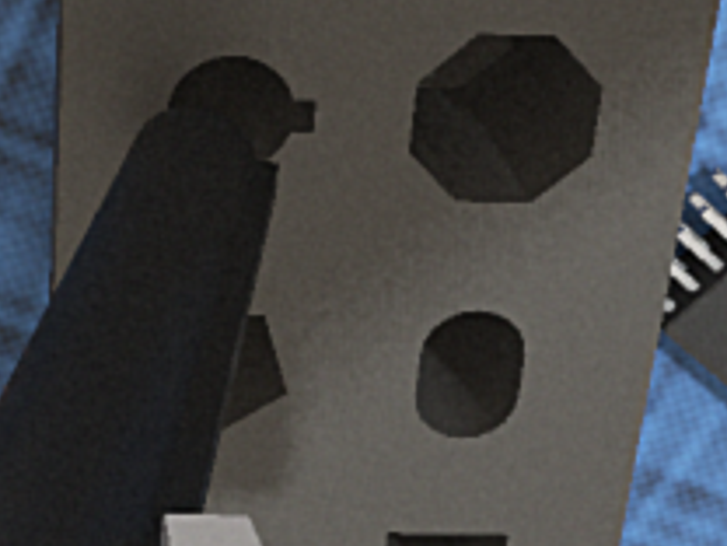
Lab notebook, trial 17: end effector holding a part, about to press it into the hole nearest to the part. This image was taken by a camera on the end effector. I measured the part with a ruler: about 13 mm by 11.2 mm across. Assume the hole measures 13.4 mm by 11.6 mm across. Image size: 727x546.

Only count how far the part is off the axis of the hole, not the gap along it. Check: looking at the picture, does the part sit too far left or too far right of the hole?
Too far left
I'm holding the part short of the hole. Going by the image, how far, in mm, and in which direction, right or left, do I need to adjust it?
4 mm, right
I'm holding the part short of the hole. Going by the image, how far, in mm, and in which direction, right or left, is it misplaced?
4 mm, left
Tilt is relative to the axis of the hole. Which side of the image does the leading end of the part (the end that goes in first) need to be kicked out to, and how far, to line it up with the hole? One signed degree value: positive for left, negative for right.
11°
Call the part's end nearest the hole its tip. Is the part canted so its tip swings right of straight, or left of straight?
Right
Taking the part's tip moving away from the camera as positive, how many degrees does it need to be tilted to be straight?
-10°
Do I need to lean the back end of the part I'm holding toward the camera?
No.
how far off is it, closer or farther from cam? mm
farther, 2 mm
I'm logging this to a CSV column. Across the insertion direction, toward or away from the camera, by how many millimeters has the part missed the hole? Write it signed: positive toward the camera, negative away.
-2
